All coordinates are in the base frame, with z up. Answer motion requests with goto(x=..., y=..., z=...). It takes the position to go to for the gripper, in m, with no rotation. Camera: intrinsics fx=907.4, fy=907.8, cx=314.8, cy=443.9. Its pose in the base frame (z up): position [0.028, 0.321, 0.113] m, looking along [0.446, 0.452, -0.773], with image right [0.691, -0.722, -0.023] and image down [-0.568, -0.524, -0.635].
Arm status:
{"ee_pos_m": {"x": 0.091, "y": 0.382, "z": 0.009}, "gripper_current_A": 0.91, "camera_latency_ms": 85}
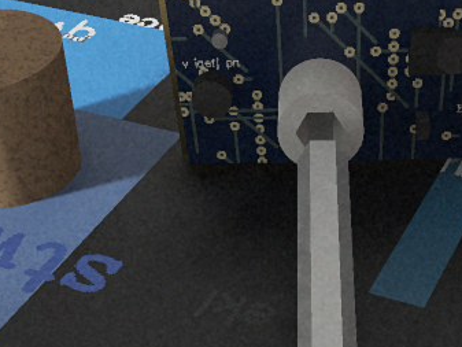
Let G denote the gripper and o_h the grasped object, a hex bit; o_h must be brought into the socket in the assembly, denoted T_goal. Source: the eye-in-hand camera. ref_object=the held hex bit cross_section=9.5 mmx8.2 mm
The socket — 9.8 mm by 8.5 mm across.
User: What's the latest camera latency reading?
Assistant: 85 ms
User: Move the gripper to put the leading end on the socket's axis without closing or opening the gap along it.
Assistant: goto(x=0.091, y=0.382, z=0.010)
